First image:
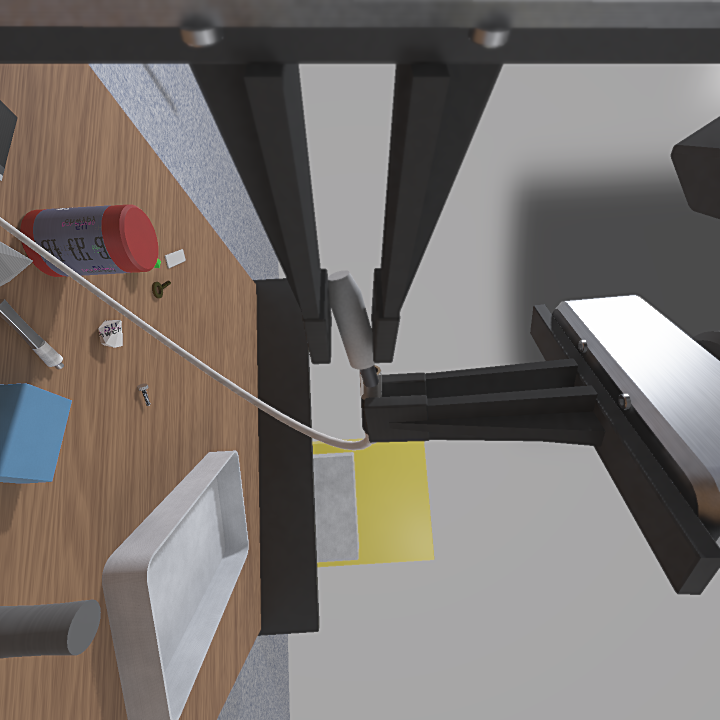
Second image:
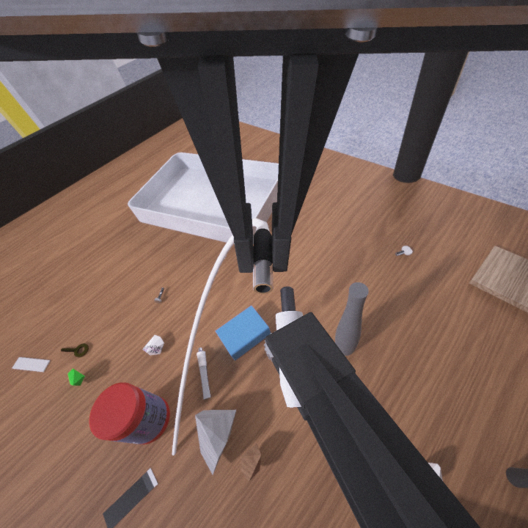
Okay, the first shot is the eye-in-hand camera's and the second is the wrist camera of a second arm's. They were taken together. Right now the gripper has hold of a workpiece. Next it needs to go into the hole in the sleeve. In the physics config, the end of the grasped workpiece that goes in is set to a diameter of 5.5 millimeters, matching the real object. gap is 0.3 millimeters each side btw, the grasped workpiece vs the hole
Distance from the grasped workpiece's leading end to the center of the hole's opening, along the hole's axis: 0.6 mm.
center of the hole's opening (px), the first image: (370, 370)
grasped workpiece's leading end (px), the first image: (372, 384)
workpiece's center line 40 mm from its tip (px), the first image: (341, 284)
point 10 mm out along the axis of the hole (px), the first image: (369, 348)
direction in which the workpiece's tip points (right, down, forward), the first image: [0.25, 0.80, 0.54]
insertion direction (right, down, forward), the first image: [0.04, 0.84, 0.54]
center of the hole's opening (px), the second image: (263, 288)
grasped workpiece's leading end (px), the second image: (286, 288)
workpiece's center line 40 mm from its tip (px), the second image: (296, 396)
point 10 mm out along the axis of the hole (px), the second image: (263, 310)
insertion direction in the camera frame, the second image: [-0.01, -0.80, 0.60]
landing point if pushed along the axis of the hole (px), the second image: (286, 286)
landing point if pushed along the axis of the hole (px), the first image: (372, 385)
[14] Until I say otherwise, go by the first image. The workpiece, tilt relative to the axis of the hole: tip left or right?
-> right
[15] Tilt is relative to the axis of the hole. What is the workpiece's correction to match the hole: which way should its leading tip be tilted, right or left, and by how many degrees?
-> Left, 12.4 degrees
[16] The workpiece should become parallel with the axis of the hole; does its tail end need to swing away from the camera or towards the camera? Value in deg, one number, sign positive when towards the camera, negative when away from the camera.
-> -1.0
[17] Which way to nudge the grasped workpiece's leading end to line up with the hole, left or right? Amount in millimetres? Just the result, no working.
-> 0 mm
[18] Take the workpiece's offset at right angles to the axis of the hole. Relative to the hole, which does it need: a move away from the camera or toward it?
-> away
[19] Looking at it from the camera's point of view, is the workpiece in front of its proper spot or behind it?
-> front
